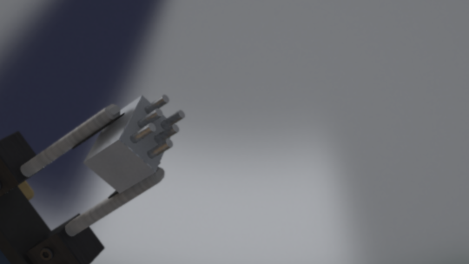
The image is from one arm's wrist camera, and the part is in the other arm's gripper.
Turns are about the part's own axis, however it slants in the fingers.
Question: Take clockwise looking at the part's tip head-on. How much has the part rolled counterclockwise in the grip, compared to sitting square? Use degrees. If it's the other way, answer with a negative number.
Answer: 19
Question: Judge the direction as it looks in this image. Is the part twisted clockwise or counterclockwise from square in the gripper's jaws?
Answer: Counterclockwise
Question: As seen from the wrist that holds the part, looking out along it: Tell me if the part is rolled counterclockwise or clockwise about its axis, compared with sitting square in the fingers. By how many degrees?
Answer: Clockwise, 19°
